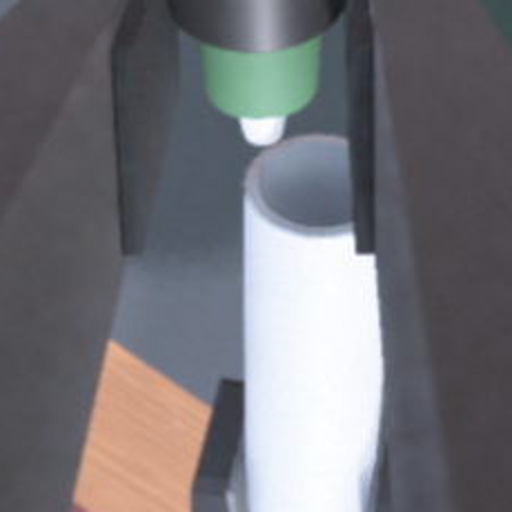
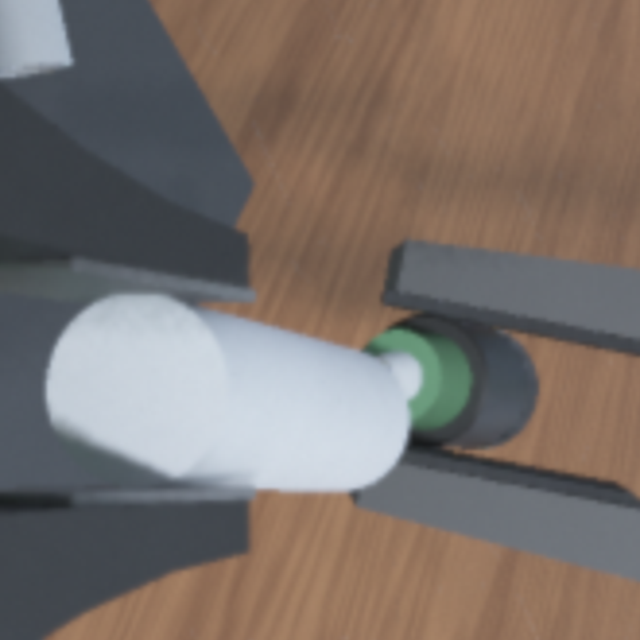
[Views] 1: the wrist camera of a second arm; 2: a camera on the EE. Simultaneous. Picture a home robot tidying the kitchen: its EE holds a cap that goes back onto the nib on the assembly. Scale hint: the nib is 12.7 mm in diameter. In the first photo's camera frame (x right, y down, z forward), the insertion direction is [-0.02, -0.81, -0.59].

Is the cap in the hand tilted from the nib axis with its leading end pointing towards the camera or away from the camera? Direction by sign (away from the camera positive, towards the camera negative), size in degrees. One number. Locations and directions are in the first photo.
2

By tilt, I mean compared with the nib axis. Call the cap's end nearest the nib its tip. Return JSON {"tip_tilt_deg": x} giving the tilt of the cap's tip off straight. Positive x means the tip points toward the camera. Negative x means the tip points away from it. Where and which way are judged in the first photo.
{"tip_tilt_deg": -2}

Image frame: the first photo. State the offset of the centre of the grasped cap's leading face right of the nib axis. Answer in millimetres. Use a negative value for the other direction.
5.8

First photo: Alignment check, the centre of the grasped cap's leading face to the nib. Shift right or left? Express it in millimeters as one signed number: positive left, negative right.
5.8

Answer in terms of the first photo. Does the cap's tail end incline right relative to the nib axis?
No

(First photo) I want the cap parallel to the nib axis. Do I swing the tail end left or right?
Right
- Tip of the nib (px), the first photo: (263, 131)
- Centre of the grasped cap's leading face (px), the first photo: (320, 183)
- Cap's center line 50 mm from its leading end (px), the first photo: (310, 476)
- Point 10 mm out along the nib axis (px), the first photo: (266, 200)
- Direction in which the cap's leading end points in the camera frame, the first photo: [0.01, -0.83, -0.56]
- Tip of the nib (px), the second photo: (377, 374)
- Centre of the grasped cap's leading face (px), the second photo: (341, 420)
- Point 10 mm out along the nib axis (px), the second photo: (347, 369)
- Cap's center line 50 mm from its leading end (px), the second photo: (153, 392)
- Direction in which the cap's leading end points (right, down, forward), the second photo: [0.21, -0.02, 0.98]
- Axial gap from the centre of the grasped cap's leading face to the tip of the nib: 7.9 mm
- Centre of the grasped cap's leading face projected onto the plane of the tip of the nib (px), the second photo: (365, 421)
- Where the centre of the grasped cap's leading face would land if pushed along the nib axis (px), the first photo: (319, 128)
